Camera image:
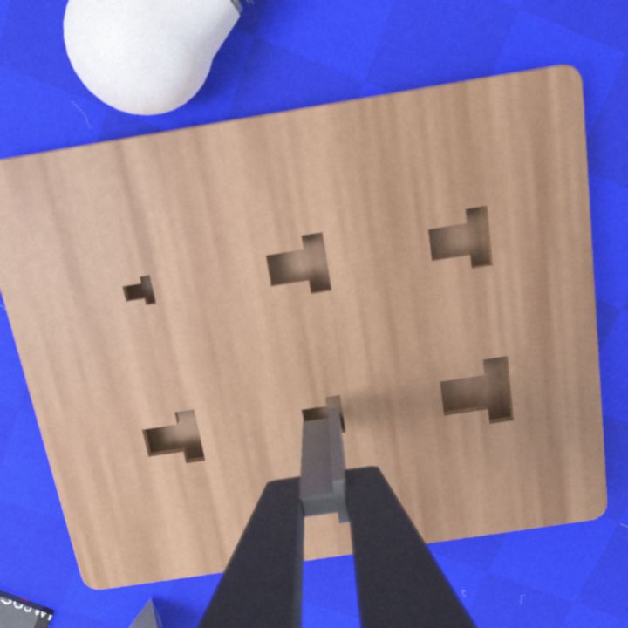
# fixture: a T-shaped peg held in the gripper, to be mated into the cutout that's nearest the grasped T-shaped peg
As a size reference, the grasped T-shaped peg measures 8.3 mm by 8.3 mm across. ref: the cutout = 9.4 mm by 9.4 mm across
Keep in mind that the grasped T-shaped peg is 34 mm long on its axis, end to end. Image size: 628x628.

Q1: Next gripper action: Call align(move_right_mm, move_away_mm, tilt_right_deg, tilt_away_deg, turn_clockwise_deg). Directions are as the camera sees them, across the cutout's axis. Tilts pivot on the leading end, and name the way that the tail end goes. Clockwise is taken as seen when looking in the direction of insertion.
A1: align(0.2, 0.4, 0, 0, 0)
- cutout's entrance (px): (323, 416)
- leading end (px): (322, 426)
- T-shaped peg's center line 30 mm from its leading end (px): (324, 494)
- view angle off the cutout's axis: 23°
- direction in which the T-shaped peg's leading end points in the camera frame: [0.00, -0.23, 0.97]
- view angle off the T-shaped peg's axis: 24°

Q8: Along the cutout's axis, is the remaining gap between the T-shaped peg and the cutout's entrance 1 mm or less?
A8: no
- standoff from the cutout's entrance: 6 mm
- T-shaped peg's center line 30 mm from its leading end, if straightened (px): (324, 494)
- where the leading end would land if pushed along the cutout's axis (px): (322, 415)
